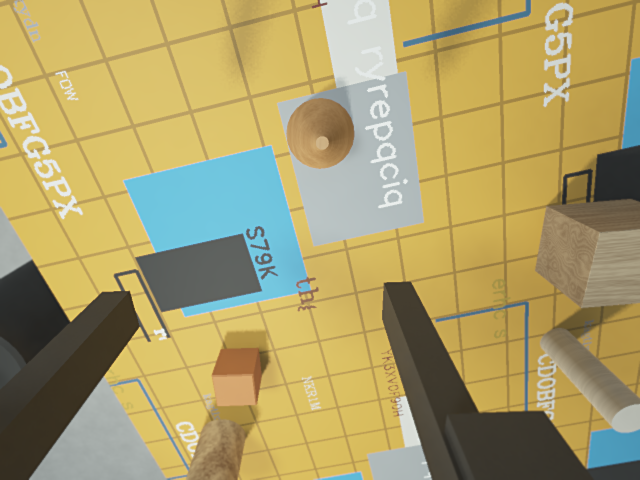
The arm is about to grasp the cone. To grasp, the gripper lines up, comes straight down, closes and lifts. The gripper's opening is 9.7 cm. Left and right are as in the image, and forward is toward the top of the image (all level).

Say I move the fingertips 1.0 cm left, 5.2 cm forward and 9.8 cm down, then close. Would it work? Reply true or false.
true
